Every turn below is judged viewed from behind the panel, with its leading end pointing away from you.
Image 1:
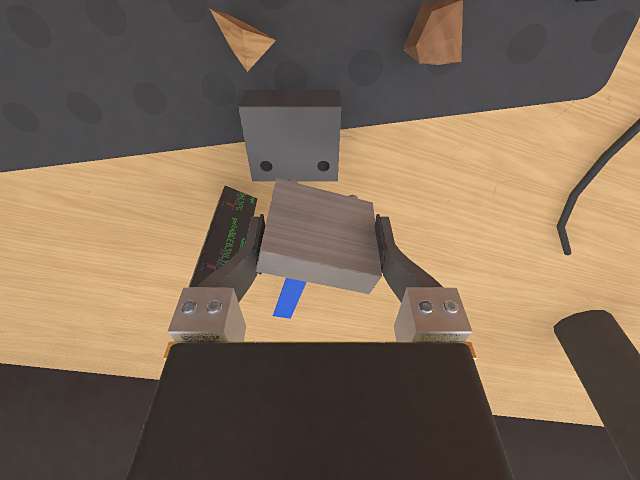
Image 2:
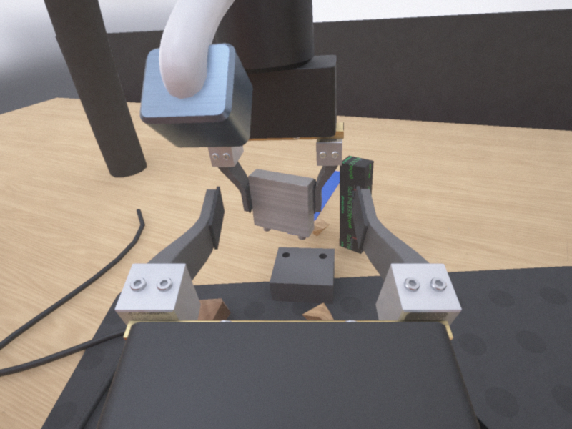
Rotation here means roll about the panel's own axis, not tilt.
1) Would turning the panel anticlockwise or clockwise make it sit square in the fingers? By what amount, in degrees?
Anticlockwise, 16 degrees
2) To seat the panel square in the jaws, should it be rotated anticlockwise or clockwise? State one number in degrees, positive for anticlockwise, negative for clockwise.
16
